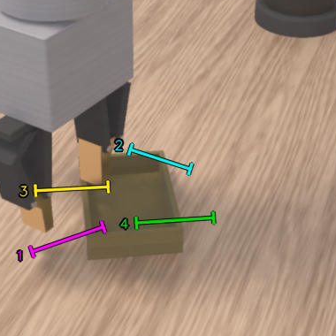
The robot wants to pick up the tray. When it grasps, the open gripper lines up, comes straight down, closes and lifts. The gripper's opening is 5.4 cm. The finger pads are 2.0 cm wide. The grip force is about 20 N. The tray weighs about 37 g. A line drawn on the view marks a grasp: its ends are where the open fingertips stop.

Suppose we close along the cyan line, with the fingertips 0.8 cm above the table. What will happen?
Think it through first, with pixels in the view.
Open fingertips: (130, 149) and (190, 169)
Way in: clear.
The fingers overlap it by 1.2 cm from their tips.
They only catch its edge, so the first finger pushes it aside.
Answer: A finger catches its edge, and pushes it aside.
